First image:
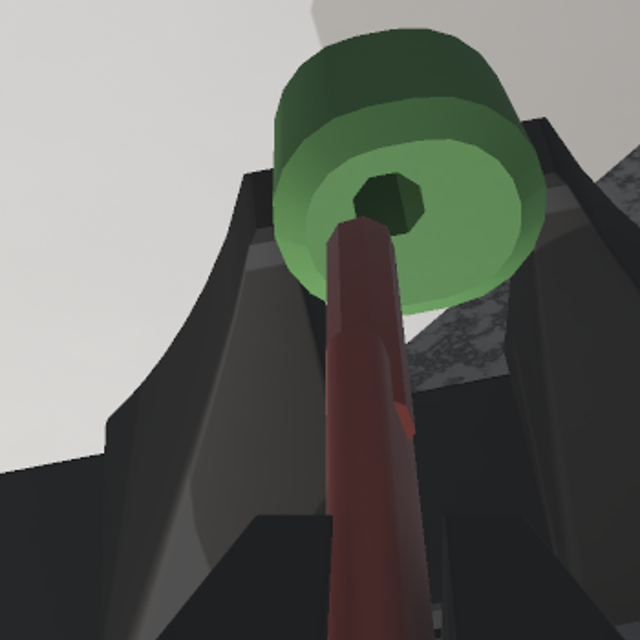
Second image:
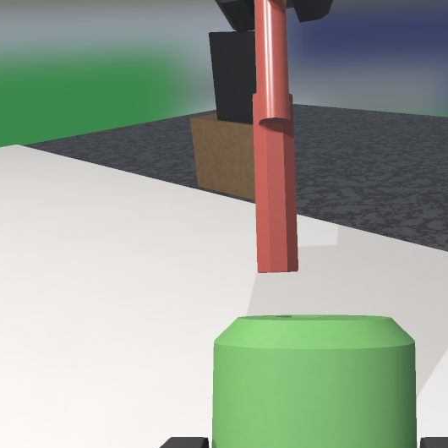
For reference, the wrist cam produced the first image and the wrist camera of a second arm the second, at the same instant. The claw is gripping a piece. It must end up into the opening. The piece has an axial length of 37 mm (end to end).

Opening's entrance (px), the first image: (389, 205)
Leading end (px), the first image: (360, 244)
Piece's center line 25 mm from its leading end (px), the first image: (380, 580)
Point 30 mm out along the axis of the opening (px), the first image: (457, 565)
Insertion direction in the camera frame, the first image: [-0.10, -0.37, 0.93]
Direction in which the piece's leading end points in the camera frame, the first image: [-0.07, -0.40, 0.91]
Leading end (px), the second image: (277, 272)
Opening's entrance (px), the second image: (300, 316)
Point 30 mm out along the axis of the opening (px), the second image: (300, 2)
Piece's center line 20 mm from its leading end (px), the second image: (271, 58)
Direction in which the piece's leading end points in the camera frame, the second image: [0.04, 1.00, -0.06]
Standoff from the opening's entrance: 4.0 mm
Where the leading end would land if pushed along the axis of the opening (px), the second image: (277, 316)
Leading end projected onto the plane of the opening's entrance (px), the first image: (356, 213)

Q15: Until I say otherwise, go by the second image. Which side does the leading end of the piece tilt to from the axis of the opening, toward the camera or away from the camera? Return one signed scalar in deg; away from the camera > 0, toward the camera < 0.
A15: +2

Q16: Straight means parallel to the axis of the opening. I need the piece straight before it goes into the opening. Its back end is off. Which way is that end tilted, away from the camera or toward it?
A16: Toward the camera.

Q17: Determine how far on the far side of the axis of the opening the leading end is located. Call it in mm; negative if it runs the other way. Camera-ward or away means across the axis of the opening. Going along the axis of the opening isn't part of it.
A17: 0.0

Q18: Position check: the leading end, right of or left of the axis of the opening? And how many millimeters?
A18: Left, 2.1 mm

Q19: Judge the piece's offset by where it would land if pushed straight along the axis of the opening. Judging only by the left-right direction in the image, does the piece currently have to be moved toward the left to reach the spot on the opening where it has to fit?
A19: No

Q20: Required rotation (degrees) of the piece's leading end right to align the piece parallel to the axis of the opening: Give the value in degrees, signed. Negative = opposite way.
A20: -2

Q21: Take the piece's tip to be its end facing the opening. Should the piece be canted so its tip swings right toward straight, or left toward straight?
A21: Left
